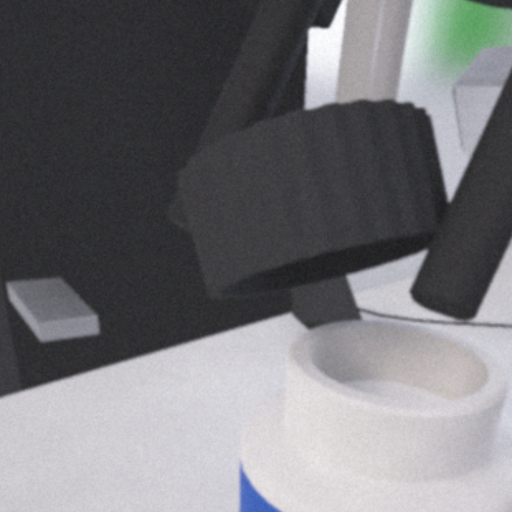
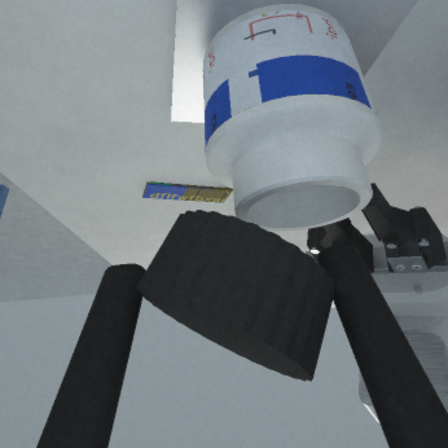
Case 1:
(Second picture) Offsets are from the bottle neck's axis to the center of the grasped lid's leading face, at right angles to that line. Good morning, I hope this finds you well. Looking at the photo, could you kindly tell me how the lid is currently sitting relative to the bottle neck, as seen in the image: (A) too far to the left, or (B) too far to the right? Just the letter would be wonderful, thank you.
A

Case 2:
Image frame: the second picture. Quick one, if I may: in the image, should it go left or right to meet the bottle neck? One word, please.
right

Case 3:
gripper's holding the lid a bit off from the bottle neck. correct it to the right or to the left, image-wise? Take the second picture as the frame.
to the right

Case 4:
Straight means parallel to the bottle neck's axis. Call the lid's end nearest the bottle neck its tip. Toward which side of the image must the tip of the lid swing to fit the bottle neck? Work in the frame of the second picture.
Left

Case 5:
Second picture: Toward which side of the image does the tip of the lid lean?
Right

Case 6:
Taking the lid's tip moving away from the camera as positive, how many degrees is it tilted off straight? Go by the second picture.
10°

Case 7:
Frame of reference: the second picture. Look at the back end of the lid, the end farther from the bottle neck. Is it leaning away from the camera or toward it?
Toward it
